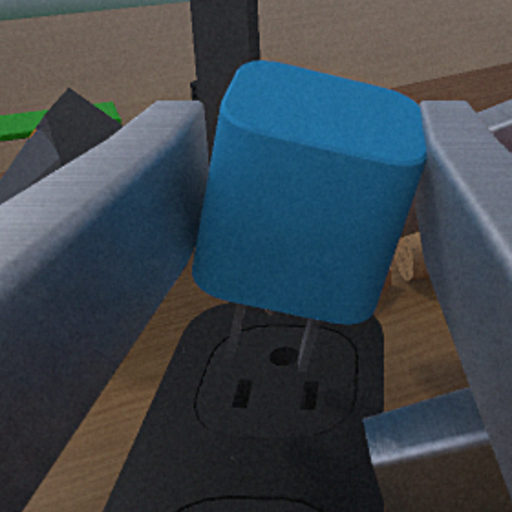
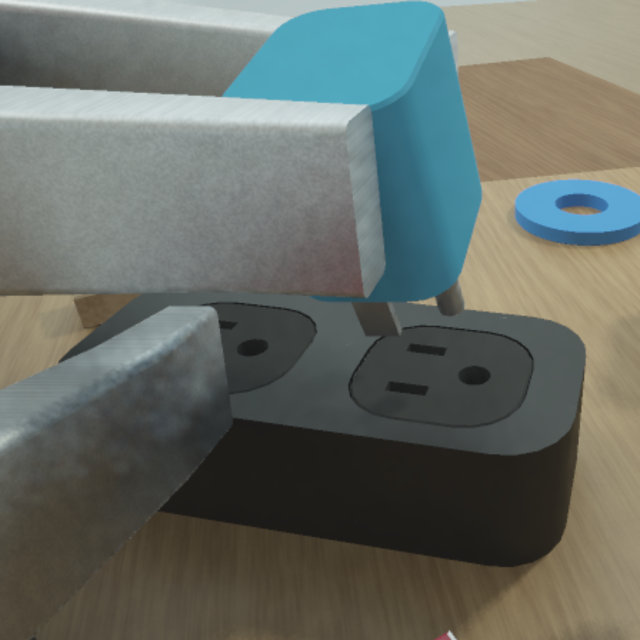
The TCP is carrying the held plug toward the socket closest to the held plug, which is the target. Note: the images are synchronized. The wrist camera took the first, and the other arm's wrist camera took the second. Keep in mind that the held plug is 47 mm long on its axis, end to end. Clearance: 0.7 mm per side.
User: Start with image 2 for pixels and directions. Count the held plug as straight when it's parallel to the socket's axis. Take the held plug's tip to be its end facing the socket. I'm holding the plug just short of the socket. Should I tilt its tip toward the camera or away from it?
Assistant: Toward the camera.
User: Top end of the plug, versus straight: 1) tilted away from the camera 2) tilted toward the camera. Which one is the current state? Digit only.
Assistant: 2
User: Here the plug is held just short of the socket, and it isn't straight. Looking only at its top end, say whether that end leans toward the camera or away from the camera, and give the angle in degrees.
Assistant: Toward the camera, 12°
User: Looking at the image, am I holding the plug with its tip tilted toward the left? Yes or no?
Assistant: No
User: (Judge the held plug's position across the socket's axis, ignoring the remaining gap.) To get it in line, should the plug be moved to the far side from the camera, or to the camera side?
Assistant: To the camera side, 2 mm.
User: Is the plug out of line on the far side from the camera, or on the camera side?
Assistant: On the far side from the camera, 2 mm.
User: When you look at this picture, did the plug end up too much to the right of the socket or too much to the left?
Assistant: left
